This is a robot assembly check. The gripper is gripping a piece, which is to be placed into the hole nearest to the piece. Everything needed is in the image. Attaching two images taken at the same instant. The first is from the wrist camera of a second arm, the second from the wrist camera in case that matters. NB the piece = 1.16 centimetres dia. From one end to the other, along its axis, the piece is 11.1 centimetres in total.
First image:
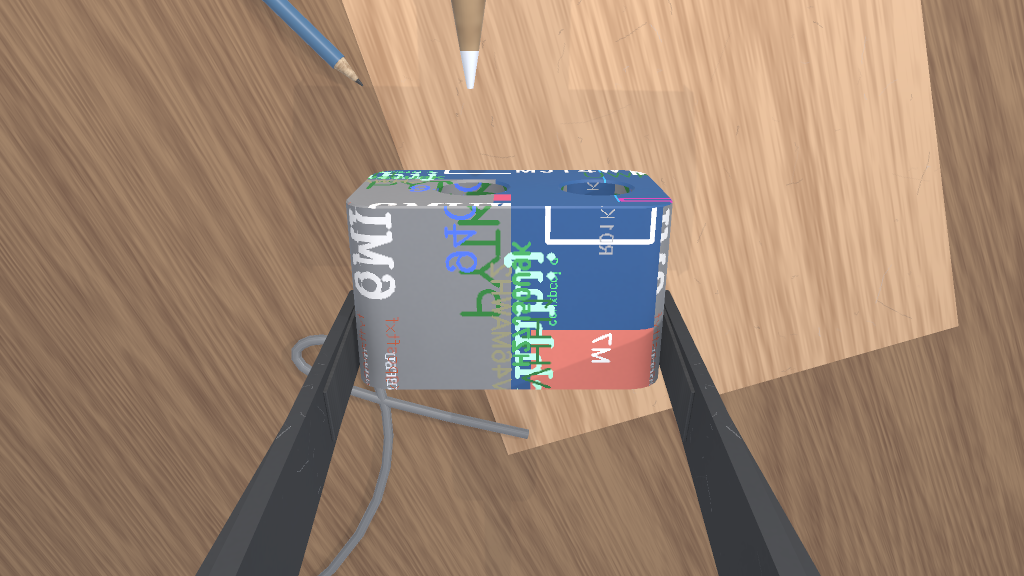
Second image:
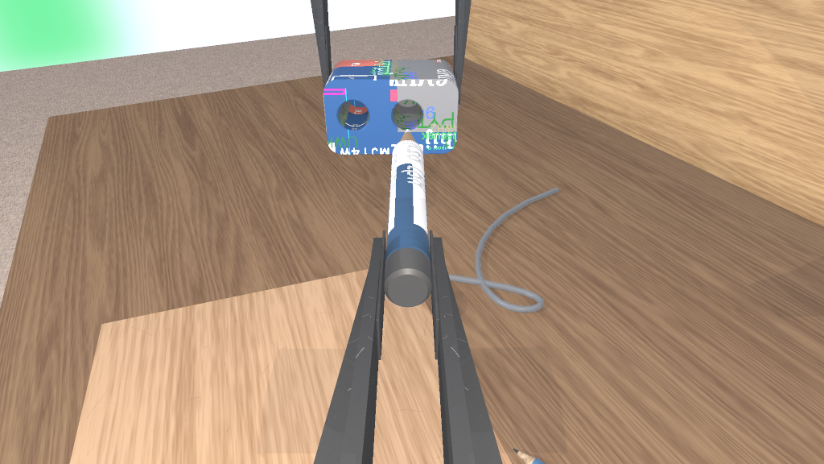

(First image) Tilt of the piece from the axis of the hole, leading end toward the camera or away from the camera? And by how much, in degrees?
0°

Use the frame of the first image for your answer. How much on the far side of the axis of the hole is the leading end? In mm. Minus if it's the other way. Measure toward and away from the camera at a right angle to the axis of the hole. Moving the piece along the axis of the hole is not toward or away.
0

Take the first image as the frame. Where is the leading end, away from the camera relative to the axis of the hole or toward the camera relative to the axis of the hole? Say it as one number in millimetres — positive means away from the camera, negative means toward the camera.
0
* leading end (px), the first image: (470, 88)
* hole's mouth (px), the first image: (472, 187)
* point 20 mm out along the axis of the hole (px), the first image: (470, 79)
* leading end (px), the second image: (407, 130)
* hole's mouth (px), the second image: (407, 115)
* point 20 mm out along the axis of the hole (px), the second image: (407, 131)
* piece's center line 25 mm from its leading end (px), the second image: (407, 153)
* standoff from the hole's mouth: 18 mm
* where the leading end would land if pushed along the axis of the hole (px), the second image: (407, 115)
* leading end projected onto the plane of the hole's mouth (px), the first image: (472, 187)

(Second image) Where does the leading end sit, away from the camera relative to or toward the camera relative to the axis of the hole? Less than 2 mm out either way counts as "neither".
neither
